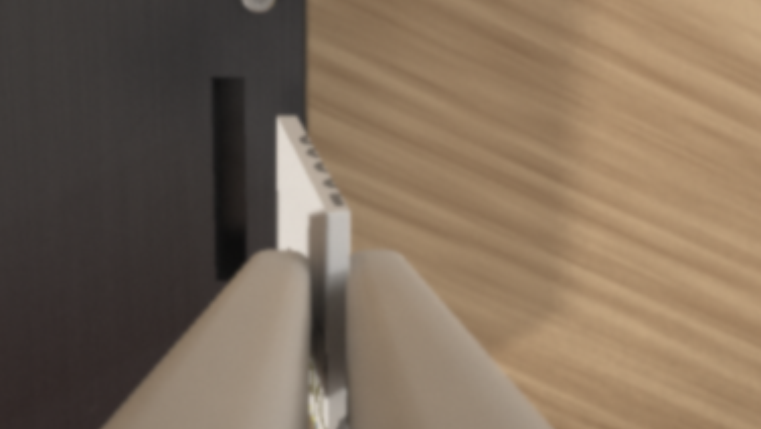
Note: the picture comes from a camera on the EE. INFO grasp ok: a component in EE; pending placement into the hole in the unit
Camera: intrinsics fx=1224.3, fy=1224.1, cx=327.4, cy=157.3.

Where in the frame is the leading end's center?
[286, 217]
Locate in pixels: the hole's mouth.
[229, 181]
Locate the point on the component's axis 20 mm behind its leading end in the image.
[315, 285]
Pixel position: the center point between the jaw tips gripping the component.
[327, 310]
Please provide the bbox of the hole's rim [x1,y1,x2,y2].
[210, 76, 247, 281]
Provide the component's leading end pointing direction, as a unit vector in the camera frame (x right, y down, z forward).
[-0.17, -0.29, 0.94]
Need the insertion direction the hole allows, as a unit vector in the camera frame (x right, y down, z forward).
[0.00, -0.22, 0.97]
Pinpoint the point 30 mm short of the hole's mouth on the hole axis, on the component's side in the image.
[205, 254]
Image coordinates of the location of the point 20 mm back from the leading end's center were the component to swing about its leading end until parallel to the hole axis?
[280, 271]
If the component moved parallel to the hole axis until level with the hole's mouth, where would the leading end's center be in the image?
[289, 192]
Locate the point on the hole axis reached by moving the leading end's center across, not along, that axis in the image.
[222, 204]
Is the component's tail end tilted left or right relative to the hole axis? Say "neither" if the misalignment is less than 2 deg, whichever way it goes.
Right
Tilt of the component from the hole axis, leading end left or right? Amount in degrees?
10 deg left
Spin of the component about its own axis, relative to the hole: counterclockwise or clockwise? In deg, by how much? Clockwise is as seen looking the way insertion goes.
0 deg
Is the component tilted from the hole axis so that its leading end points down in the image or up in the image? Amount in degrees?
5 deg up
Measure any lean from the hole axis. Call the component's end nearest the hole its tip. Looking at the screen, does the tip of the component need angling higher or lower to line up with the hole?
Lower
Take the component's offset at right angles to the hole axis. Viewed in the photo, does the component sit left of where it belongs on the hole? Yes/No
No
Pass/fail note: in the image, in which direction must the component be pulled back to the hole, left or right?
Left
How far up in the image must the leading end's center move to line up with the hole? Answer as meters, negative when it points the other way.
0.0015
